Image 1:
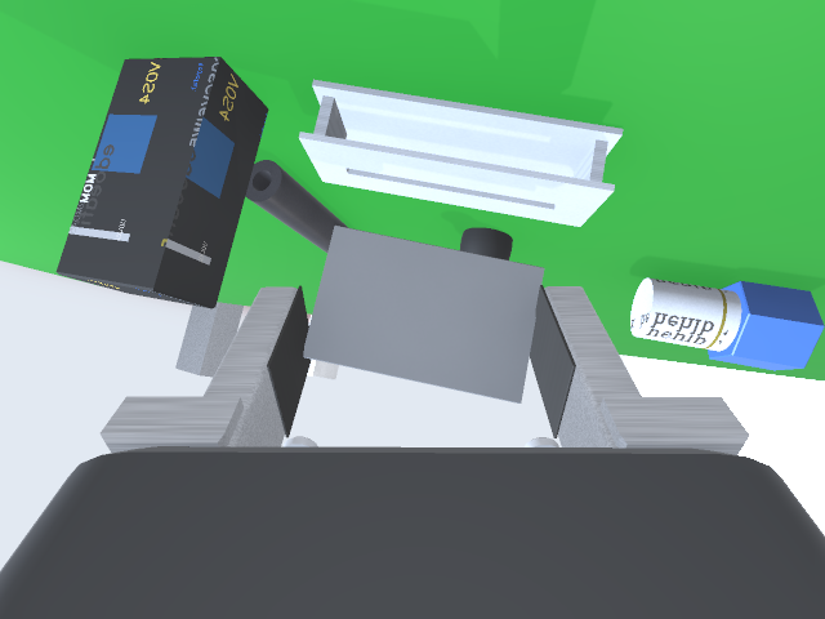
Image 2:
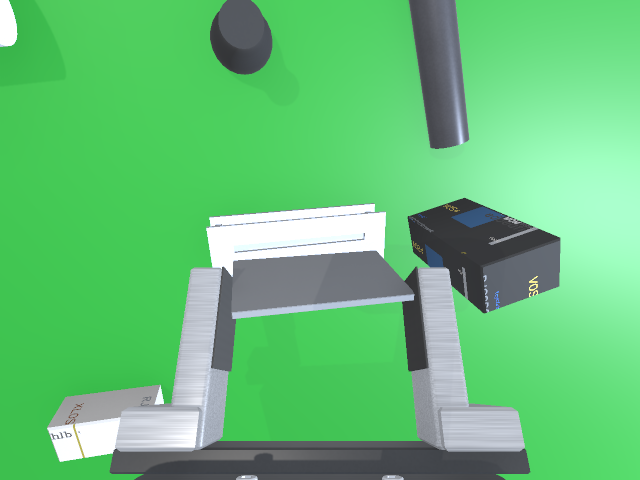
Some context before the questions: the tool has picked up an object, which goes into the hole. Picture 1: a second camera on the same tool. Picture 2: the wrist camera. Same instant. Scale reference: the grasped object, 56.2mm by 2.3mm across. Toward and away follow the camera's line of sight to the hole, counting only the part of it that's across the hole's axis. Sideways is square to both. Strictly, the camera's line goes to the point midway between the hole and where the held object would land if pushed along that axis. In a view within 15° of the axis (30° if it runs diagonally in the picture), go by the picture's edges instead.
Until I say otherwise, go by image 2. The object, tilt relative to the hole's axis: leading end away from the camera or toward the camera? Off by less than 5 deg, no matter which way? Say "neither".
neither

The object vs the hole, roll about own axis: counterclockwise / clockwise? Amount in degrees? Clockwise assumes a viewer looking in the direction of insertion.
Clockwise, 2 deg

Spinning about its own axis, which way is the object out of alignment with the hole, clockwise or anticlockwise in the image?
It's out clockwise.

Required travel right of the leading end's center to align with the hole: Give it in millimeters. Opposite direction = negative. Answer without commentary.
0

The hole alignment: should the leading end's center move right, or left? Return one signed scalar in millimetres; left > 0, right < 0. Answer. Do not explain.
0

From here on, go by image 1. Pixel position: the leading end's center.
[438, 247]

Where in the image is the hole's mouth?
[449, 188]

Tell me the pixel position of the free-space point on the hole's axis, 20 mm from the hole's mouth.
[435, 259]

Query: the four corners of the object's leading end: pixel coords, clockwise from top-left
[335, 224], [544, 267], [541, 269], [336, 227]

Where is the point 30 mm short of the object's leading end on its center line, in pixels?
[415, 358]

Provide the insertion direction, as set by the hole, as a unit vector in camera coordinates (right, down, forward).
[0.20, -0.97, 0.14]

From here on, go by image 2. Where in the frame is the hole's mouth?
[301, 242]

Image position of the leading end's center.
[307, 257]

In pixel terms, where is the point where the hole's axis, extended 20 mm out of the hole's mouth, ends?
[309, 261]

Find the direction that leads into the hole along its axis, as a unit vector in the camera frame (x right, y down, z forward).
[-0.20, -0.36, 0.91]

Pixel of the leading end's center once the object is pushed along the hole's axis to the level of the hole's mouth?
[301, 242]

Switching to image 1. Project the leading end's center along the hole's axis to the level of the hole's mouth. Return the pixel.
[450, 188]
